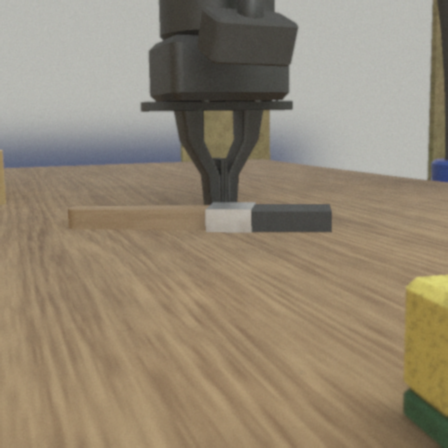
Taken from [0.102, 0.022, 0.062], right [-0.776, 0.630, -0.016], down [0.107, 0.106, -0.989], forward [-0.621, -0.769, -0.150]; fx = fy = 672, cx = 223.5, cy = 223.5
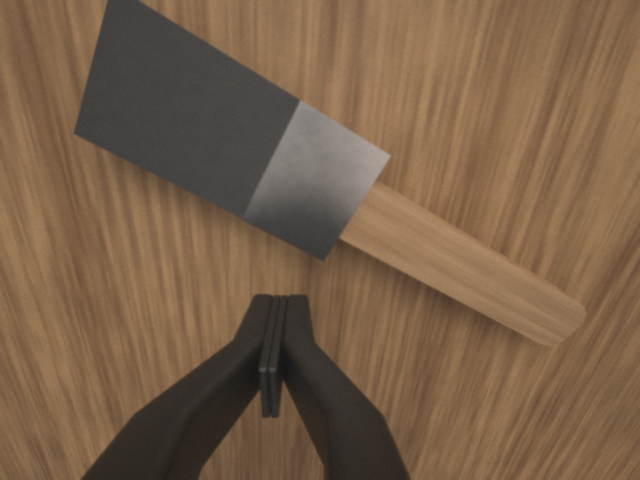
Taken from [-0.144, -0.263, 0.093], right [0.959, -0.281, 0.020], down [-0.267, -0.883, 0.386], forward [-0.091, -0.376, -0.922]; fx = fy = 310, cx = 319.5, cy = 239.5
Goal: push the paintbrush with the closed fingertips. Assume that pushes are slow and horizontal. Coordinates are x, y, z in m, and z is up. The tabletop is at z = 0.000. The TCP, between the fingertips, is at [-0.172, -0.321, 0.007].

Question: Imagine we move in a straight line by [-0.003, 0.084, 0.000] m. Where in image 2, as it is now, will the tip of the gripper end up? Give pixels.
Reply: [149, 32]

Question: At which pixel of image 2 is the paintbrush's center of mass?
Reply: [345, 201]

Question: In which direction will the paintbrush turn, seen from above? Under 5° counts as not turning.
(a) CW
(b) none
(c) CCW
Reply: a
